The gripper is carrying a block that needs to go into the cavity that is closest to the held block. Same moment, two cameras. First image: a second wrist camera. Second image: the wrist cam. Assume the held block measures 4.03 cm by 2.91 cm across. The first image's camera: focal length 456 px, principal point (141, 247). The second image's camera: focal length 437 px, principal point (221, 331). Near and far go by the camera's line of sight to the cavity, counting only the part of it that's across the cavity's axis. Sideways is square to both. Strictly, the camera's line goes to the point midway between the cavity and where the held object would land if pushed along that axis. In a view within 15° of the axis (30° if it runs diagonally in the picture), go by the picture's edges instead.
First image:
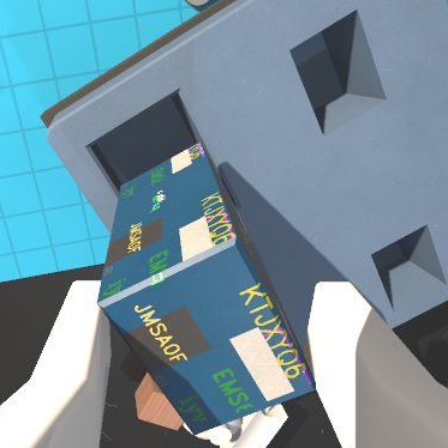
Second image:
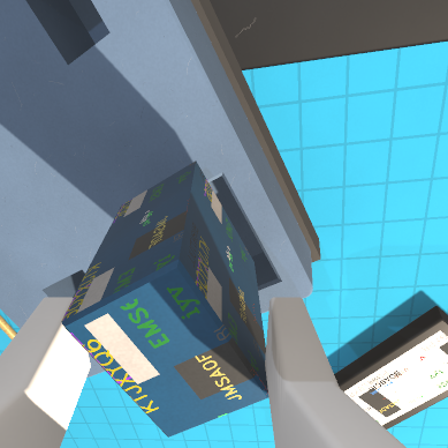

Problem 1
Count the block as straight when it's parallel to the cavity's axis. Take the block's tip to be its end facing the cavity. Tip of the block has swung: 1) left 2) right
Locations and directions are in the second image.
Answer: 1
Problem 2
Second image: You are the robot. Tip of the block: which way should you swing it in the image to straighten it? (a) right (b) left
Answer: a
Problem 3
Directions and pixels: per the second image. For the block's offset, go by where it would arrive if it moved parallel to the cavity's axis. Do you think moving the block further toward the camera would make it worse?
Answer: Yes
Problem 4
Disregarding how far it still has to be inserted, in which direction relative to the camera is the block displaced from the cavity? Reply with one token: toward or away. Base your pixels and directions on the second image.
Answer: toward
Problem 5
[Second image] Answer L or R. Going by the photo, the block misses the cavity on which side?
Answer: L
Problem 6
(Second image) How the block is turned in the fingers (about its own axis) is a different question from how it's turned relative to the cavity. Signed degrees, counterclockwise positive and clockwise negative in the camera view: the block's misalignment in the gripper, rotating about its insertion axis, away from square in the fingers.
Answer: 29.4°
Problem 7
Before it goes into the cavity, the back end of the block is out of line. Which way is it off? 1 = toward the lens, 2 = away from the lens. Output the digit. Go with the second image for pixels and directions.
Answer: 1
